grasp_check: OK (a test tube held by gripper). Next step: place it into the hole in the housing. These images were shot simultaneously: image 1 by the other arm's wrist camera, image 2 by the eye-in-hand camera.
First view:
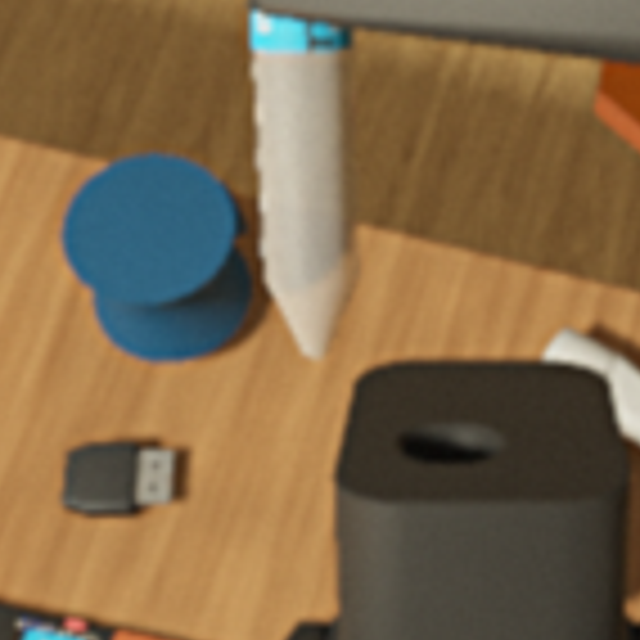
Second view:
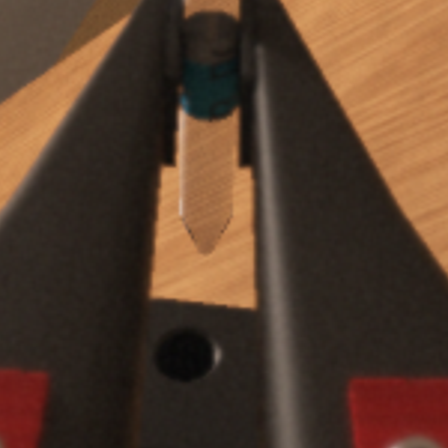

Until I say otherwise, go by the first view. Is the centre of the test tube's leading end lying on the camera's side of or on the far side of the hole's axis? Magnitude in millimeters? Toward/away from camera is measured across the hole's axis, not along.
1.8 mm to the far side
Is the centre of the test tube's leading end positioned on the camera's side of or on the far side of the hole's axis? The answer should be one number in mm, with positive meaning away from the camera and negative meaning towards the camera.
1.8
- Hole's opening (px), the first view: (450, 443)
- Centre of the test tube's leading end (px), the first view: (316, 353)
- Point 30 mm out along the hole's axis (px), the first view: (447, 113)
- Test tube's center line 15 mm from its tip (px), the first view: (309, 189)
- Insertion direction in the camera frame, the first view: [0.00, 0.94, 0.35]
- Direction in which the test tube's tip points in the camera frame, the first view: [0.00, 0.94, 0.35]
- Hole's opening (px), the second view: (186, 353)
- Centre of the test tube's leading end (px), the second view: (205, 251)
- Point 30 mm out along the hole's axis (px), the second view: (189, 188)
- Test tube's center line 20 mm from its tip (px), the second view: (208, 144)
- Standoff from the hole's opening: 8.3 mm
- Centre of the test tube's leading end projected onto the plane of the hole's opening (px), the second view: (204, 292)
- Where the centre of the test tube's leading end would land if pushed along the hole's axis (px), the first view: (319, 439)
